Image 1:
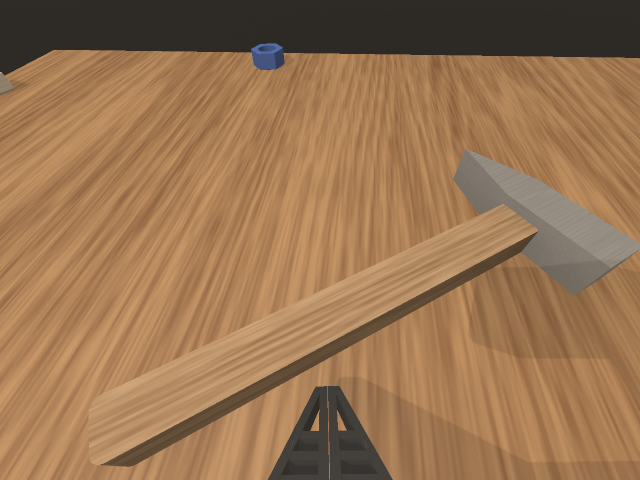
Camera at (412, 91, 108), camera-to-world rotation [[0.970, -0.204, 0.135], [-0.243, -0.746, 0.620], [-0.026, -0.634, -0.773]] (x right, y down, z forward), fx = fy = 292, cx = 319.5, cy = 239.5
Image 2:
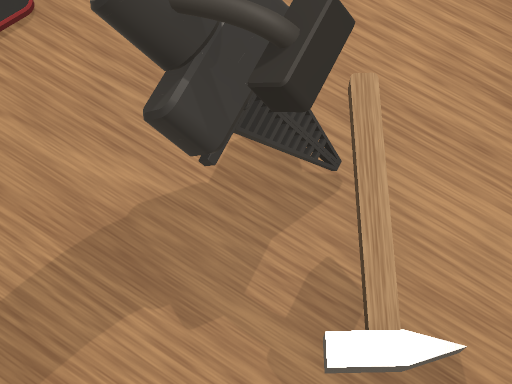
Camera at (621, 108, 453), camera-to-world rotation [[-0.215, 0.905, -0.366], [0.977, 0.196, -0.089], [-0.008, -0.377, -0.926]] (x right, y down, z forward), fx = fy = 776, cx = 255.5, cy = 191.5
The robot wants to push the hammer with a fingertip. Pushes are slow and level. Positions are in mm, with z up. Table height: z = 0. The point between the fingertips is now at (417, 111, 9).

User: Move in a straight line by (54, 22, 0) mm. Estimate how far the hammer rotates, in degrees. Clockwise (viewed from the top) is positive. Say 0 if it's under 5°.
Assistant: 0
